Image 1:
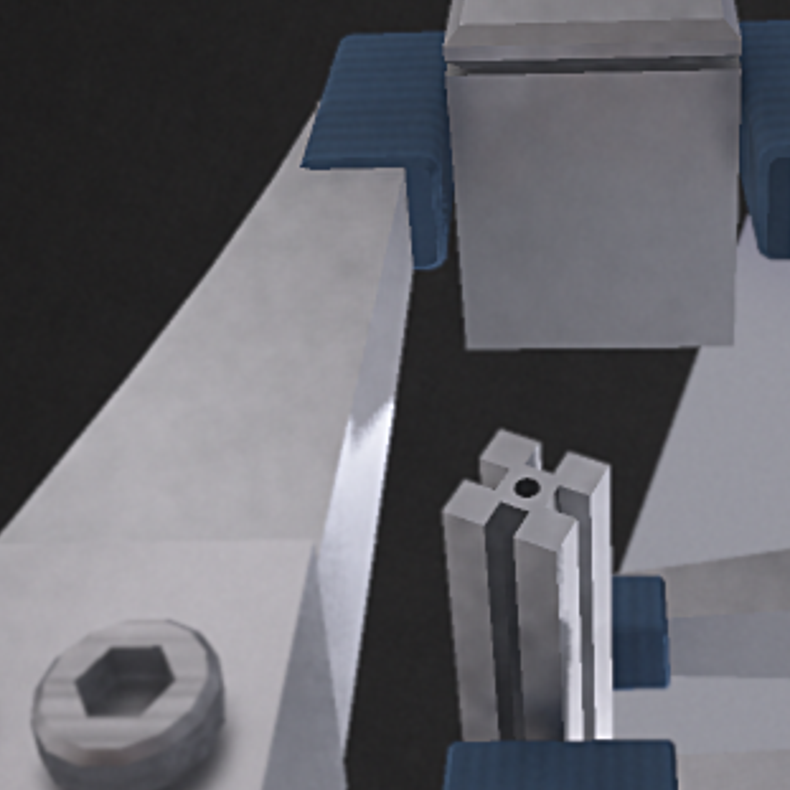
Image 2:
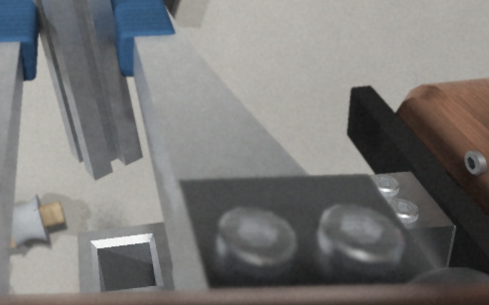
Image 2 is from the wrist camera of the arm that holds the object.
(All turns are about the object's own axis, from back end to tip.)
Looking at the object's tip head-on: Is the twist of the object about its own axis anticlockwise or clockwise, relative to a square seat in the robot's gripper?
Clockwise
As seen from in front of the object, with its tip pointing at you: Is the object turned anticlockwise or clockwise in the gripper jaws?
Clockwise
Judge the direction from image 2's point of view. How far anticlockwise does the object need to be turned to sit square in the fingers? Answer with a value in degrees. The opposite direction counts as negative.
-23.9
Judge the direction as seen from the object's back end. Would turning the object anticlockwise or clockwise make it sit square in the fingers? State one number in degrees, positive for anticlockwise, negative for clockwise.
-23.9
